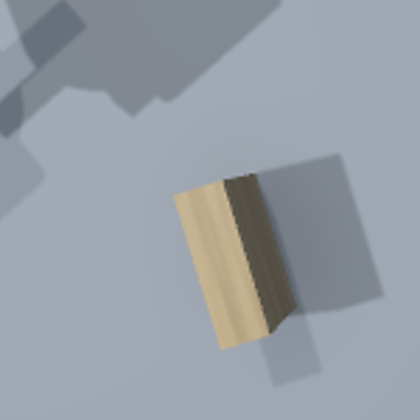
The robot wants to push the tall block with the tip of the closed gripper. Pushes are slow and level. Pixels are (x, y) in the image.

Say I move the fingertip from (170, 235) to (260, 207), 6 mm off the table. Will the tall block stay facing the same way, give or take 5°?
No
